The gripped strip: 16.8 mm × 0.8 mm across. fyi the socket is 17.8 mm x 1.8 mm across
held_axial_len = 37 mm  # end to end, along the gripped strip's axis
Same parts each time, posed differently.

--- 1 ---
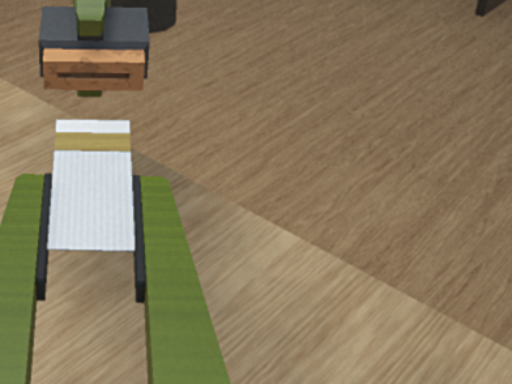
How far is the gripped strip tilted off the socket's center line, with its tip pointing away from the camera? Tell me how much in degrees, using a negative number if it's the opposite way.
0
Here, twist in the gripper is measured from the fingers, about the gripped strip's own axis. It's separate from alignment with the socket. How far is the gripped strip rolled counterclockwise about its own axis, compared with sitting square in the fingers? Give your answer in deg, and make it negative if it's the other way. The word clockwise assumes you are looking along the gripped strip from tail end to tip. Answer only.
0
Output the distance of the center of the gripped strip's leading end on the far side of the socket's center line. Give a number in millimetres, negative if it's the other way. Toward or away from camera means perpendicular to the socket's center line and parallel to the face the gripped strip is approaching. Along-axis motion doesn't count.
0.0

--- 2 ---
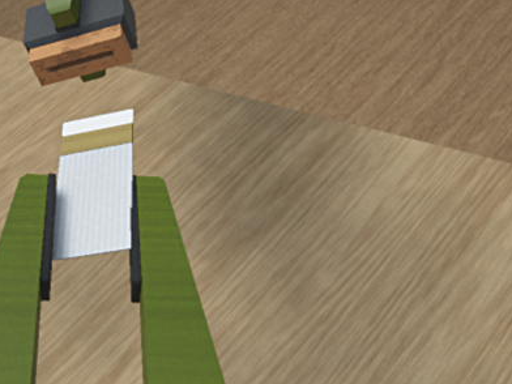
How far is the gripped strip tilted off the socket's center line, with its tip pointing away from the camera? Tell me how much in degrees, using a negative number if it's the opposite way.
-2
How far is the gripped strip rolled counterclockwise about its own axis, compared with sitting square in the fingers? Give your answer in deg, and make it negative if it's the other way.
20
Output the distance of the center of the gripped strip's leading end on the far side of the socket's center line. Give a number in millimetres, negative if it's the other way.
-3.4
